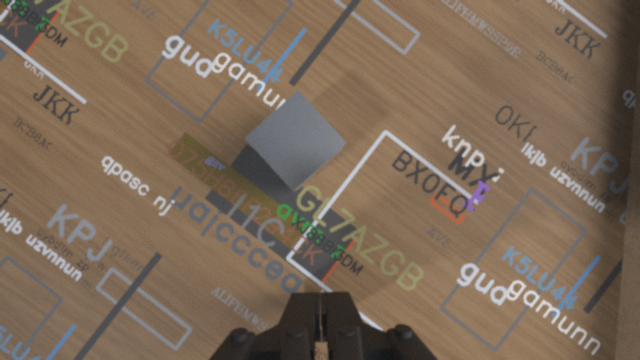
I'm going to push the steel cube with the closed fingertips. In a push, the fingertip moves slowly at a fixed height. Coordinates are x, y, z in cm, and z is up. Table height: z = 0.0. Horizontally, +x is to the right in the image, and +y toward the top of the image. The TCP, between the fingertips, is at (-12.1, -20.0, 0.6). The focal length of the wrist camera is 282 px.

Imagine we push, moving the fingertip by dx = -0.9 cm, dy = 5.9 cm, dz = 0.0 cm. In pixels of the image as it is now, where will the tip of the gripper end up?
(298, 153)

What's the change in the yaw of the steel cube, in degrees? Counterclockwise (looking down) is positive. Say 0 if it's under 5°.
-19

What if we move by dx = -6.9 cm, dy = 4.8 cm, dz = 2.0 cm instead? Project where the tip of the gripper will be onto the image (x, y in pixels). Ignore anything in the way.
(105, 182)
